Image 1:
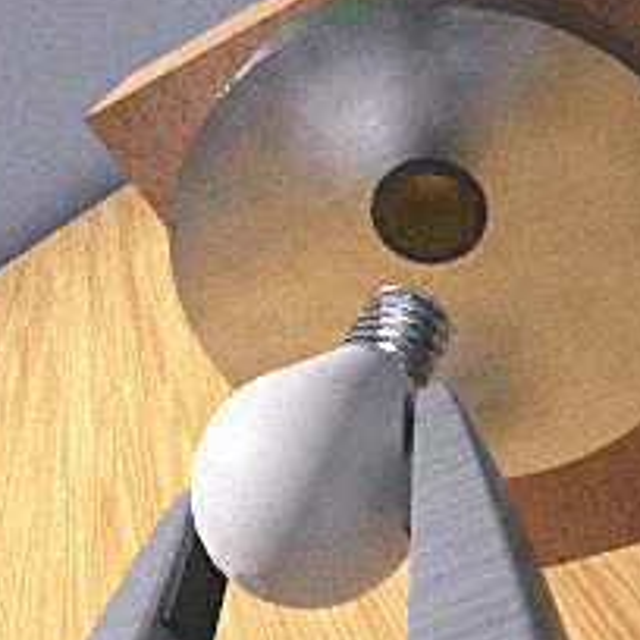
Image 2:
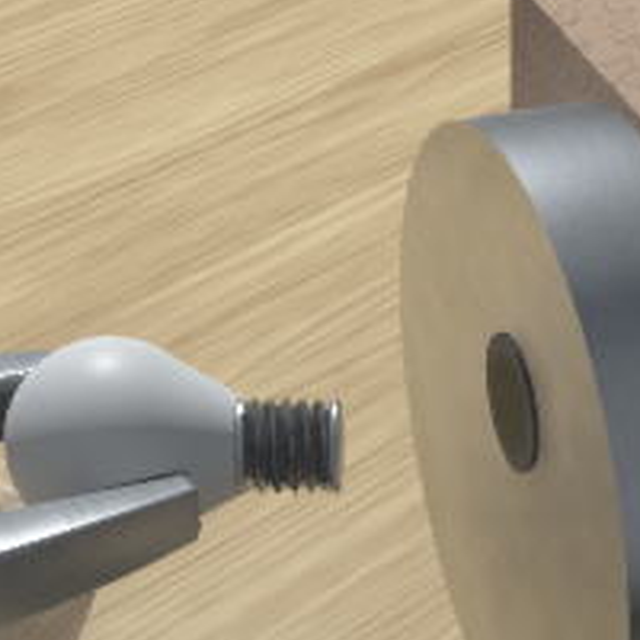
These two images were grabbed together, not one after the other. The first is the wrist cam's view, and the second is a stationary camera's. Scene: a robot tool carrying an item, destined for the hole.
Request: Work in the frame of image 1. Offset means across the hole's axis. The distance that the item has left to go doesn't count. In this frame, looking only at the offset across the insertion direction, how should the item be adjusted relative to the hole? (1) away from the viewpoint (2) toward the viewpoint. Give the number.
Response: 2

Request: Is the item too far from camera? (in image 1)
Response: Yes

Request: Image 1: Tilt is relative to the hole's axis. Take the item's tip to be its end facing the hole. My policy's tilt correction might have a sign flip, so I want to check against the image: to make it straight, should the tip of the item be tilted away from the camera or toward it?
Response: The tip should be tilted away from the camera.

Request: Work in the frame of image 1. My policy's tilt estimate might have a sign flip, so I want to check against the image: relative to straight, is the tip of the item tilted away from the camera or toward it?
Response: The tip is tilted toward the camera.

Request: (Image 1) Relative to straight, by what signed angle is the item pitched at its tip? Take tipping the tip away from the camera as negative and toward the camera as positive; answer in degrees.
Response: +12.1°

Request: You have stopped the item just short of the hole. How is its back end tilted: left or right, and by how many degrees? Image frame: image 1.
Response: Left, 16.2°

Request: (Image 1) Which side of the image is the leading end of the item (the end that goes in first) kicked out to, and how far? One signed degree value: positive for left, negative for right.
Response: -16.2°
